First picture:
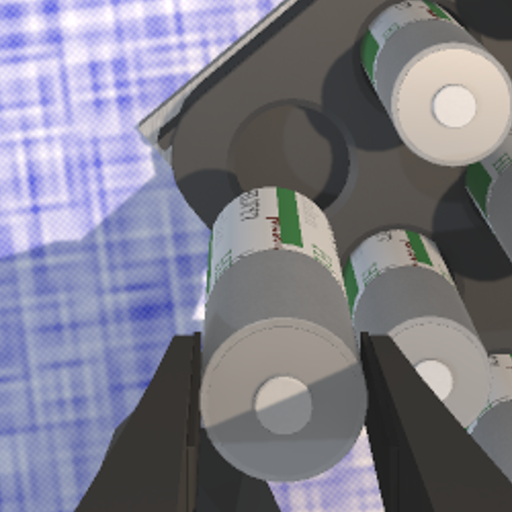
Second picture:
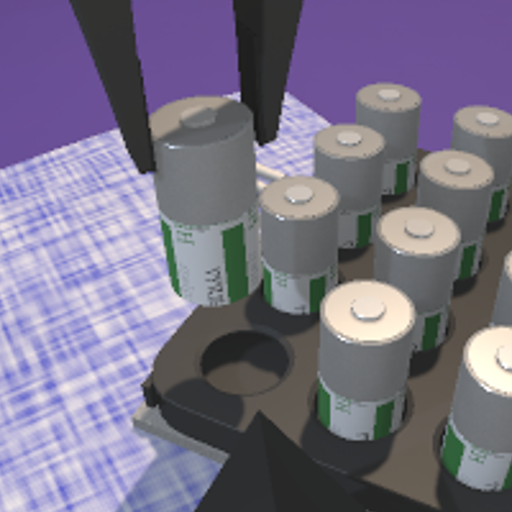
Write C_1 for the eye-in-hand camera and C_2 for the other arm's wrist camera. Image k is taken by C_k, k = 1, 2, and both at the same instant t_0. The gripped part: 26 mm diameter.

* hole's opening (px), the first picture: (292, 164)
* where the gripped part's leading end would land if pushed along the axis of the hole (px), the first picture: (265, 175)
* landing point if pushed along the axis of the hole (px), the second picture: (227, 370)

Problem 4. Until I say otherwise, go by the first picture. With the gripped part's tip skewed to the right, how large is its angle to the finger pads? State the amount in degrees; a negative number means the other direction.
0.5
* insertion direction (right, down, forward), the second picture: [0.05, 0.64, 0.77]
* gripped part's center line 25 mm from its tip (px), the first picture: (276, 314)
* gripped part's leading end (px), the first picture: (271, 248)
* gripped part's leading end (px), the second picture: (216, 275)

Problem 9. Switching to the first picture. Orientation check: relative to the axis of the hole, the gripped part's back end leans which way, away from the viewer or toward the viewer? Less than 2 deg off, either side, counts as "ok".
ok

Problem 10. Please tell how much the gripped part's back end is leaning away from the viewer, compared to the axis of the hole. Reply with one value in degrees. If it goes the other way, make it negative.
0.8
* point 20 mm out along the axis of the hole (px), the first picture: (298, 196)
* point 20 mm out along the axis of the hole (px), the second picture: (240, 313)
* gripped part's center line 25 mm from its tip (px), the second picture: (208, 203)

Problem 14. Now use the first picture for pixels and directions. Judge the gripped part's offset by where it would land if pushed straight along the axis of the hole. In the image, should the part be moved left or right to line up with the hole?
Right

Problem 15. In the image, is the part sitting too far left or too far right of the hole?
Left
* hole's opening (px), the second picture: (244, 358)

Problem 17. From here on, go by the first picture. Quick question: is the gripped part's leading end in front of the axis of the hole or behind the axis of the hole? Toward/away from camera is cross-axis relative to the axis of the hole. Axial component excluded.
behind

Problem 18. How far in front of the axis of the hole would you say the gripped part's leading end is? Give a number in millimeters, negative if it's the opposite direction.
-2
